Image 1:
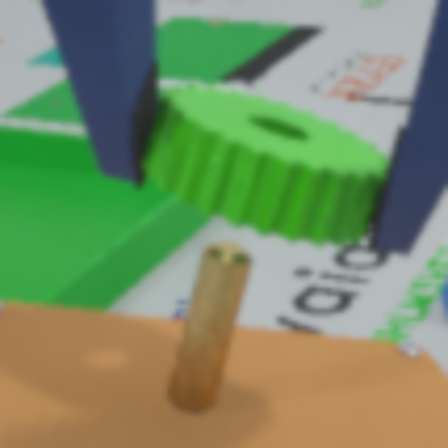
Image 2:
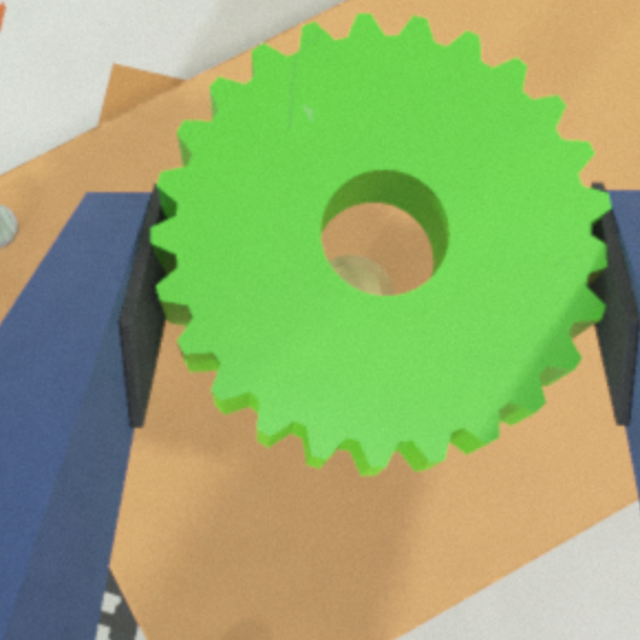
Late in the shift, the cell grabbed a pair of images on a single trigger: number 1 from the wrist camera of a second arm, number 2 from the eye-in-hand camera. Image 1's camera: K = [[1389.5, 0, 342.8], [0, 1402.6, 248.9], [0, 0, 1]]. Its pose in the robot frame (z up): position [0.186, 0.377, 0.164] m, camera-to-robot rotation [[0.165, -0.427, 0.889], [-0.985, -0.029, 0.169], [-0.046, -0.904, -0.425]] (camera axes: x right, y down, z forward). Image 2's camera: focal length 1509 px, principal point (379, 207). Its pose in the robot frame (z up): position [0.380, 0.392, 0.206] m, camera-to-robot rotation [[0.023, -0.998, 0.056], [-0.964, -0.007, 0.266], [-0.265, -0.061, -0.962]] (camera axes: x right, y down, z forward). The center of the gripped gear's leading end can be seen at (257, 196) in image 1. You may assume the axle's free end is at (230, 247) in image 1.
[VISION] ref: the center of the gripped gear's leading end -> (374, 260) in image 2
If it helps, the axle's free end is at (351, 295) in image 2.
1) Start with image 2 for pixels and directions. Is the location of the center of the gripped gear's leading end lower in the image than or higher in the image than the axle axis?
Higher

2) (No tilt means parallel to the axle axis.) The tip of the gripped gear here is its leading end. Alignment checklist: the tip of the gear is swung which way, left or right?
left
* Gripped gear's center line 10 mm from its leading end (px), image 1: (276, 138)
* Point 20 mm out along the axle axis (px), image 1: (261, 127)
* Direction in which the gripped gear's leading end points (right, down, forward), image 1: [-0.31, 0.90, 0.29]
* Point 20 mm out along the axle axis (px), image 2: (354, 252)
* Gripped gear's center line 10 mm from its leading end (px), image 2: (383, 236)
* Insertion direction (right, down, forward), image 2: [-0.03, 0.23, 0.97]
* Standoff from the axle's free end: 8.8 mm
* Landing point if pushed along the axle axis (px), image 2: (371, 278)
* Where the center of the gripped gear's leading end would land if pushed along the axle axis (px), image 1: (243, 248)

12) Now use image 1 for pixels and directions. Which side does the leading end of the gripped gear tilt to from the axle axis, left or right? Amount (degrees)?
3 deg left

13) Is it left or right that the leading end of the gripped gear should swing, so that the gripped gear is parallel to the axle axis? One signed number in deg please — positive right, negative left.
3
